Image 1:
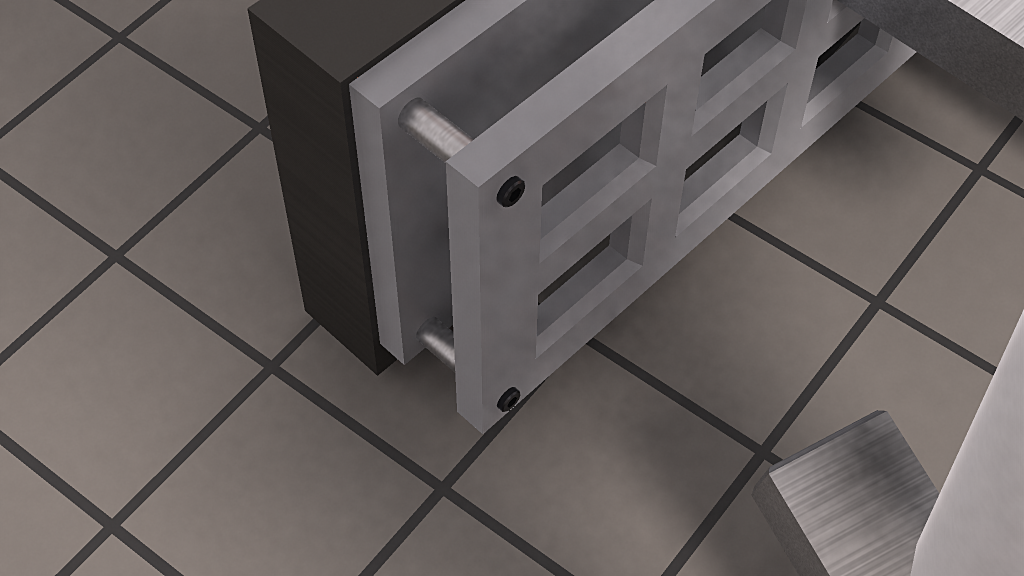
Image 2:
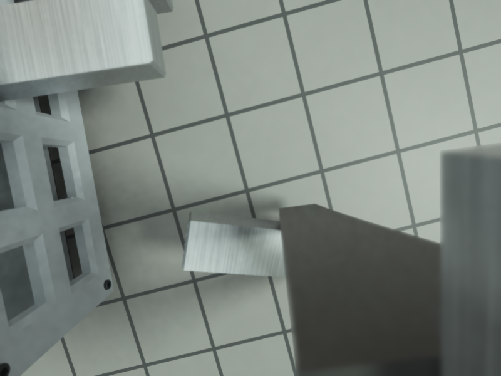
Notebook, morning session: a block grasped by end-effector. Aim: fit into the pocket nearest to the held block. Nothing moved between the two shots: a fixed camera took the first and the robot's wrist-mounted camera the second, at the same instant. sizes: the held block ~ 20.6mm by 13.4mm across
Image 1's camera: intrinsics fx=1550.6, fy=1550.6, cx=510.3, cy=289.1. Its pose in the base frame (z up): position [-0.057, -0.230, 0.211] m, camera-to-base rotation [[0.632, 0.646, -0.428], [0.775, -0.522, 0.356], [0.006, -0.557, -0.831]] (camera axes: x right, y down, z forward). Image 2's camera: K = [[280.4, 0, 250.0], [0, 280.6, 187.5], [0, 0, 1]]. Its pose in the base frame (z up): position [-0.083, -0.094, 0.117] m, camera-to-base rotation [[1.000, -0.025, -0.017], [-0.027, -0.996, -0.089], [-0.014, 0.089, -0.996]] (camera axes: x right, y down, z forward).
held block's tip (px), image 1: (814, 448)
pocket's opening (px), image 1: (593, 279)
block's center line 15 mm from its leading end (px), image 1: (868, 536)
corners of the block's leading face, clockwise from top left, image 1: (769, 466), (877, 410), (857, 431), (754, 485)
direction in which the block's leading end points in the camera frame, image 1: [-0.47, -0.83, 0.30]
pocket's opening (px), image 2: (80, 253)
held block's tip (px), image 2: (185, 239)
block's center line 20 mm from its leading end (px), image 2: (233, 243)
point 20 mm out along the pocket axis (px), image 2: (127, 247)
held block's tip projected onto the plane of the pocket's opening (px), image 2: (78, 253)
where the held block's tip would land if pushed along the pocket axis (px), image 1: (595, 274)
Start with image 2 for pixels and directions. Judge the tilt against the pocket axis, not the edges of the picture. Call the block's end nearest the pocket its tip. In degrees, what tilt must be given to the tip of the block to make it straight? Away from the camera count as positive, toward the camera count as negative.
+16°
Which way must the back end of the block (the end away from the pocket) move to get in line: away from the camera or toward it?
Toward it
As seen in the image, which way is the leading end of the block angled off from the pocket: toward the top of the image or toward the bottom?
top
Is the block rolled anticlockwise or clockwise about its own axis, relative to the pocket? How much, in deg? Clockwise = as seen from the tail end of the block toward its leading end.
6 degrees anticlockwise
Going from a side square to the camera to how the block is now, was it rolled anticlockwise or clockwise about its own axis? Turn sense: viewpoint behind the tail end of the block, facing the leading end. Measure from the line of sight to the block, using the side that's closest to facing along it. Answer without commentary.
anticlockwise
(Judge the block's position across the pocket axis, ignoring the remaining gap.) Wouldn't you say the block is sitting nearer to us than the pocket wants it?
Yes
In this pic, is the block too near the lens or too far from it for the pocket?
Too near
